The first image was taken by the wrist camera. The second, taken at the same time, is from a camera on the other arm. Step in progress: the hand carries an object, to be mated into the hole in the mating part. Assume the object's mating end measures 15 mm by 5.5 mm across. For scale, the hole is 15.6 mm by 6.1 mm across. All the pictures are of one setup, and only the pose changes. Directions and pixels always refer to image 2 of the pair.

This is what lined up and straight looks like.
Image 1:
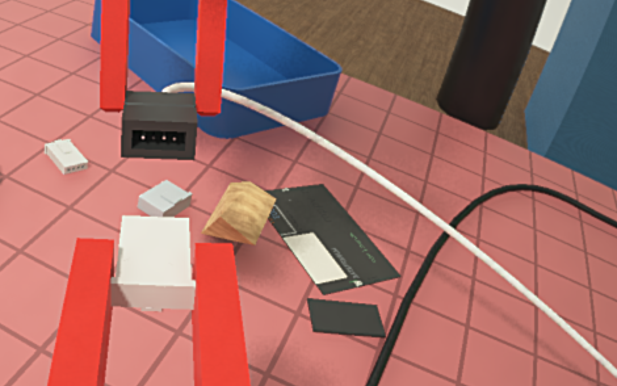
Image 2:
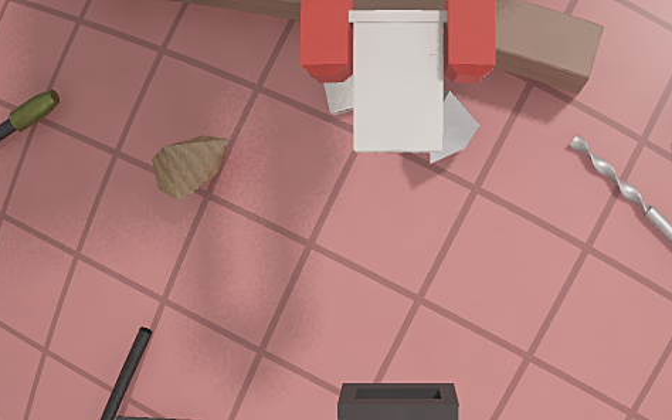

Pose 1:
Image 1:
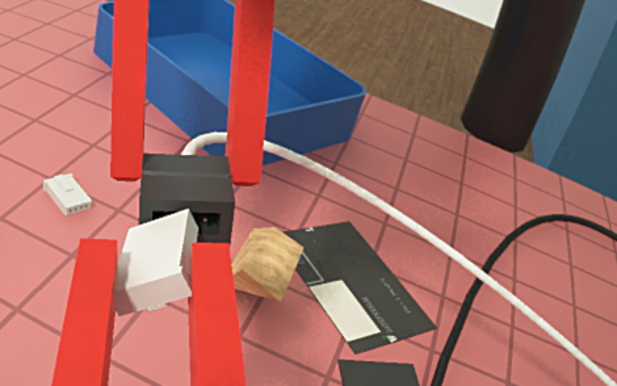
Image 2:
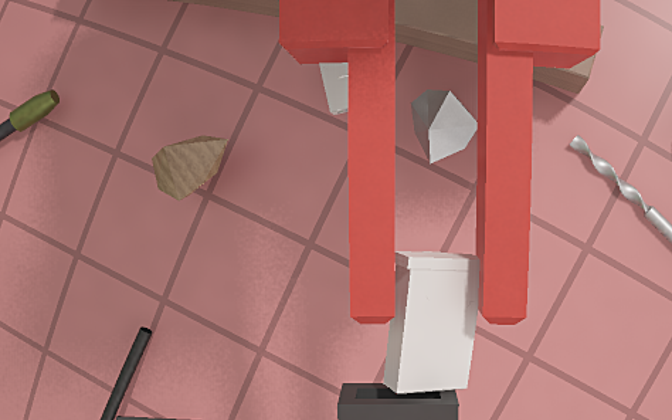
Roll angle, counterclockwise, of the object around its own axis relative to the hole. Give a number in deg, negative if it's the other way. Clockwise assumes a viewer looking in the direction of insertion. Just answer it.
+27

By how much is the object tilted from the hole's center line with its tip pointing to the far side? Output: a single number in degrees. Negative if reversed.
+1

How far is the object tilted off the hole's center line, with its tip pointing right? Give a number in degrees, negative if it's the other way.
-6

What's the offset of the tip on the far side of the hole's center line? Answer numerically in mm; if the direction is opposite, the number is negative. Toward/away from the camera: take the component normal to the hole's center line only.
+1.1

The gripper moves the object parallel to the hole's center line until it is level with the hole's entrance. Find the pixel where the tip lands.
(425, 391)

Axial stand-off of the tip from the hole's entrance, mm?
0.9 mm

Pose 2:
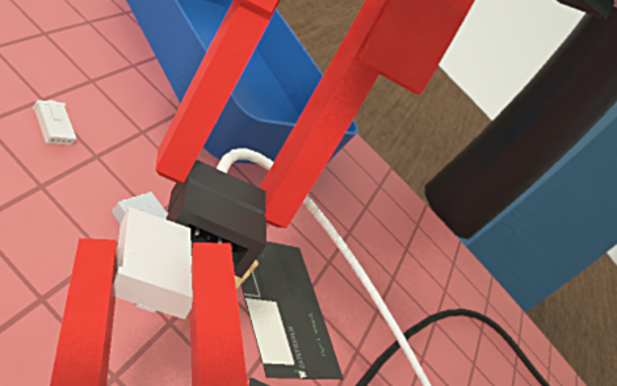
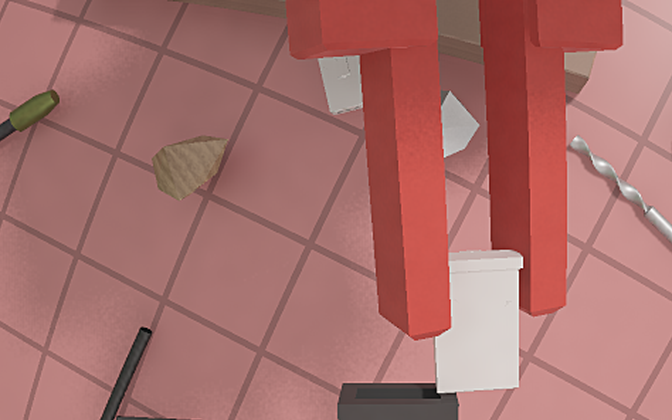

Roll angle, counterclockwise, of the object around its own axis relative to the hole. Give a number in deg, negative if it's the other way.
+2

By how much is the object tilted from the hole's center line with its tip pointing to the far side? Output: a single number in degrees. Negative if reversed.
+7

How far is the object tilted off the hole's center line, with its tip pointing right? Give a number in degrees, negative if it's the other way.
+3

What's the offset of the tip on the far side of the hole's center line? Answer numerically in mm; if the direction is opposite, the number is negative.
+1.4

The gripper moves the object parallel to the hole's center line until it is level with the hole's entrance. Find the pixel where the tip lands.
(476, 392)

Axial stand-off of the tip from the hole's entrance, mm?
1.3 mm
